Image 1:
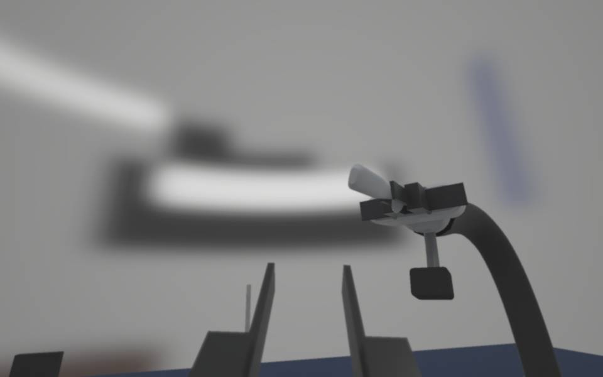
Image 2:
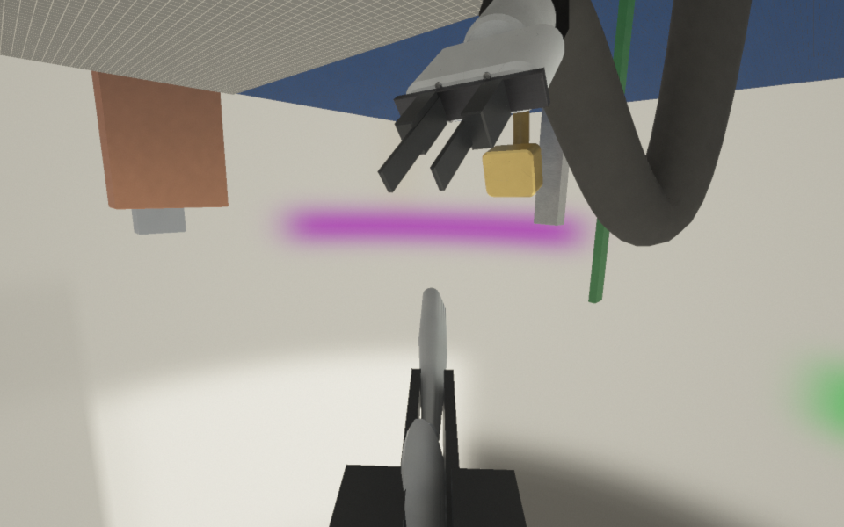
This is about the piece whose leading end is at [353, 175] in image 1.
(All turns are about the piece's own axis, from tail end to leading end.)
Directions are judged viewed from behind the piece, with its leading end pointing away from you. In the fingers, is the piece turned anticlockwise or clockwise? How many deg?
23° anticlockwise
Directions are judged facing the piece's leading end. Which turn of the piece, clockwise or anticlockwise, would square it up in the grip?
Anticlockwise
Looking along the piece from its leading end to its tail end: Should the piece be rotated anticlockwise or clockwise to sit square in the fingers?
Anticlockwise
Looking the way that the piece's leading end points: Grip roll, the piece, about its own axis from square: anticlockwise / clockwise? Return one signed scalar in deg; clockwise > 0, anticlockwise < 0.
-23
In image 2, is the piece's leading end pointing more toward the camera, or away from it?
Away
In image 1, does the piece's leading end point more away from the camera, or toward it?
Toward
